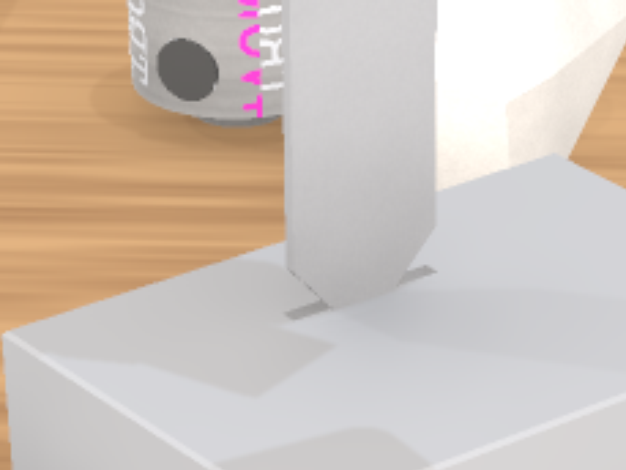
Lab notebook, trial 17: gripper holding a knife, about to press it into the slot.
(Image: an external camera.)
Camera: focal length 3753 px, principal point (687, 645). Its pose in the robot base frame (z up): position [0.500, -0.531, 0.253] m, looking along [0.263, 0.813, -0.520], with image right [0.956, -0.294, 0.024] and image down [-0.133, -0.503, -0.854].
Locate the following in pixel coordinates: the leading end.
(361, 299)

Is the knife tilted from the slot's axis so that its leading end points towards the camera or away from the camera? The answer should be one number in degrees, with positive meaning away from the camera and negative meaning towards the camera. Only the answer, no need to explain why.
1

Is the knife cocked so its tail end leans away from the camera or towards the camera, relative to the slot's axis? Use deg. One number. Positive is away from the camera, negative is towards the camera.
-1

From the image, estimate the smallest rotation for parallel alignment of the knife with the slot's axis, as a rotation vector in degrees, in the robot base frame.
[-1, -1, 0]

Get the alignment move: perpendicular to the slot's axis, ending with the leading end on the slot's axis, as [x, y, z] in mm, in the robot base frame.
[0.5, 2.5, 0.0]

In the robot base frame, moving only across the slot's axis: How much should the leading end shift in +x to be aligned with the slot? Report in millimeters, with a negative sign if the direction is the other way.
0.5

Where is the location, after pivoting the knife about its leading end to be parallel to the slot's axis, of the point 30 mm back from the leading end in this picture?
(356, 96)

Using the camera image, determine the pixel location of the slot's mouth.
(361, 292)

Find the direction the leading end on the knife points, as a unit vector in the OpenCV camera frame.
[-0.04, 0.84, 0.54]

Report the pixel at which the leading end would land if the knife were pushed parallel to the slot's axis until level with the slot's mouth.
(361, 300)

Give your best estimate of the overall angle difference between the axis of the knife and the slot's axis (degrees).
2°

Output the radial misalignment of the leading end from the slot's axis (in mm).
2.5 mm
